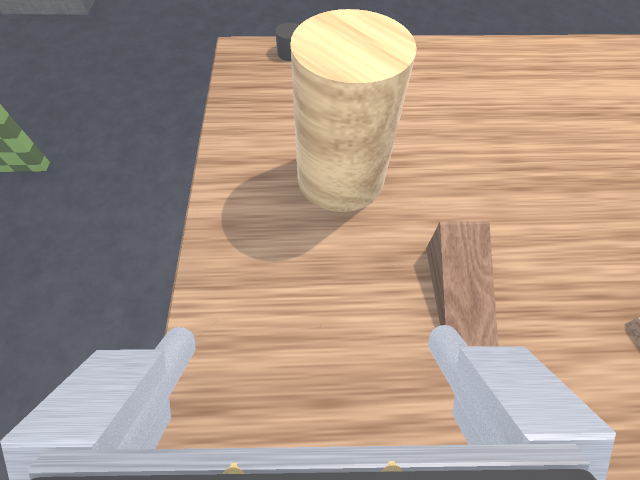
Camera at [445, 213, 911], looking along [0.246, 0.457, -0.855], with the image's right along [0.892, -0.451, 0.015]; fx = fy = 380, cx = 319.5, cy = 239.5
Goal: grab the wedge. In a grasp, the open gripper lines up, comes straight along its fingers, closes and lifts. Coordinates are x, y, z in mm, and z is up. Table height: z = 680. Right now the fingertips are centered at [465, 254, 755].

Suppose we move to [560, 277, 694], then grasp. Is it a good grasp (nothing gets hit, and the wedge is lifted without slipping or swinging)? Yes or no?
Yes

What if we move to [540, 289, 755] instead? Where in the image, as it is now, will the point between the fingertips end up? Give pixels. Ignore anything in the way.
[416, 214]

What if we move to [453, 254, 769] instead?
[285, 344]

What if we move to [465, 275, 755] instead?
[292, 299]

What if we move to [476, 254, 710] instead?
[331, 356]

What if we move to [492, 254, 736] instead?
[364, 327]

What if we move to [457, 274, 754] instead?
[277, 309]

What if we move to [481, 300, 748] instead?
[300, 248]

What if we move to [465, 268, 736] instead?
[299, 327]
